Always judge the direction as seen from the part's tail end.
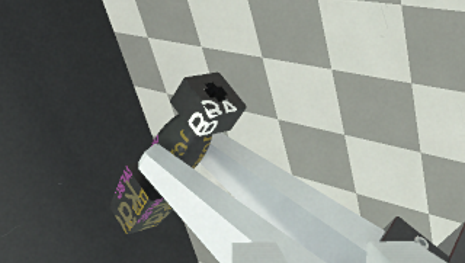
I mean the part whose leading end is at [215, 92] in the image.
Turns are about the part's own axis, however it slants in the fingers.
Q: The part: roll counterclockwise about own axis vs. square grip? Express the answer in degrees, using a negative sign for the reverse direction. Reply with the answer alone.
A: 20.3
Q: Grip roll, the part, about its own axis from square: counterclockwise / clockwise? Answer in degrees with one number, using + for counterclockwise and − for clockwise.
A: 20.3
